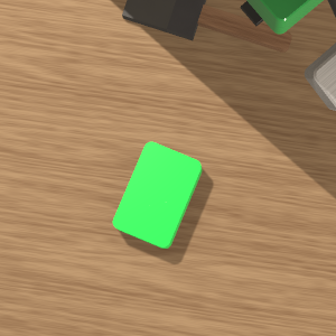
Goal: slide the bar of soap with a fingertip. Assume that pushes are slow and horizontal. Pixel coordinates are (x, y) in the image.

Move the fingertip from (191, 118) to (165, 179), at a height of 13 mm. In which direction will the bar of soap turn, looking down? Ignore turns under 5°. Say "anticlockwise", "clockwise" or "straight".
straight

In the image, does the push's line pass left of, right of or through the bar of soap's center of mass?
Through it

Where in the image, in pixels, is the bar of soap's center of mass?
(158, 195)

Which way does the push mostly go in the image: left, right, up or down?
down
